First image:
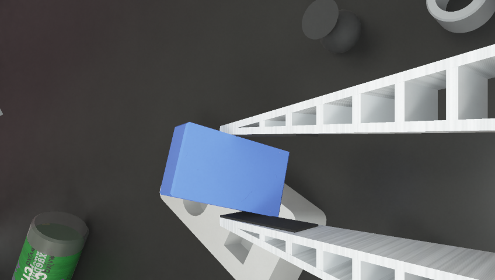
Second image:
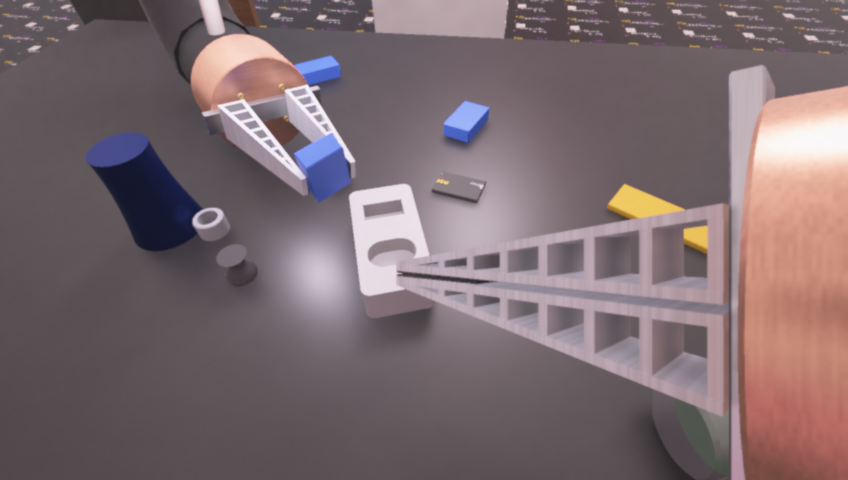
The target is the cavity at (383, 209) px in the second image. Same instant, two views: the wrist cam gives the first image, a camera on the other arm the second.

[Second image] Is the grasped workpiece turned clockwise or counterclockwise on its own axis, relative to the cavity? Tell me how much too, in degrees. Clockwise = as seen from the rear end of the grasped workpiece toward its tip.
Counterclockwise, 27°

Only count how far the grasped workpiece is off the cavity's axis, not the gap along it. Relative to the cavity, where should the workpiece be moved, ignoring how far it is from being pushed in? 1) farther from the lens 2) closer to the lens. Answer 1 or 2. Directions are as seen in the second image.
2

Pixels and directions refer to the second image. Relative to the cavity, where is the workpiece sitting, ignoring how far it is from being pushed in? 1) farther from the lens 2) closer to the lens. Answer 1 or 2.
1

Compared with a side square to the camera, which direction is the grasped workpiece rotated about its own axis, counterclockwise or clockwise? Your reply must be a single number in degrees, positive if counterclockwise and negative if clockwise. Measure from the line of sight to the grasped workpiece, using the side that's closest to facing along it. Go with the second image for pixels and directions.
18

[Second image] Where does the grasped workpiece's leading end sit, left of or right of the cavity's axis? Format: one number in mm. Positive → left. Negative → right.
35.6

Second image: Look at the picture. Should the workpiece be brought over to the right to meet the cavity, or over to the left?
right

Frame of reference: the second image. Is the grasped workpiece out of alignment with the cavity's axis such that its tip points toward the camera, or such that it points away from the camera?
Away

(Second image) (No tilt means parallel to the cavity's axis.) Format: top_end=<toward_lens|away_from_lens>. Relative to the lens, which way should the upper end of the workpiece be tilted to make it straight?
top_end=away_from_lens
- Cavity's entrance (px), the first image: (244, 230)
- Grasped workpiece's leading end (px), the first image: (275, 184)
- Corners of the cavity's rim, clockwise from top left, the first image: (245, 196), (267, 214), (243, 265), (223, 245)
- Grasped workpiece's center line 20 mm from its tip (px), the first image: (235, 174)
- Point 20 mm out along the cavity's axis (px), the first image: (216, 232)
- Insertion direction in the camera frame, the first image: [0.67, 0.12, 0.73]
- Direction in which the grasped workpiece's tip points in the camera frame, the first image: [0.85, 0.26, 0.45]
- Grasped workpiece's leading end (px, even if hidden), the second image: (329, 186)
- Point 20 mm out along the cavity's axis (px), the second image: (380, 189)
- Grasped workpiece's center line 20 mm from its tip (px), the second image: (325, 172)
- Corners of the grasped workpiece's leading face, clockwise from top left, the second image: (309, 189), (339, 171), (349, 183), (319, 201)
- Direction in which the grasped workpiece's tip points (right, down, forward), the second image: [-0.06, 0.37, 0.93]
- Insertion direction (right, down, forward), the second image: [0.03, 0.67, 0.74]
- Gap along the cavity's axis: 16.4 mm
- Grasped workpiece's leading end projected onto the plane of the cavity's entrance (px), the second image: (334, 202)
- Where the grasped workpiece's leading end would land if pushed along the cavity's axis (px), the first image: (297, 185)

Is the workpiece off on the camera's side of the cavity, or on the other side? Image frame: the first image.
the camera's side

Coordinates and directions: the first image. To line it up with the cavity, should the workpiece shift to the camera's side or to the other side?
the other side
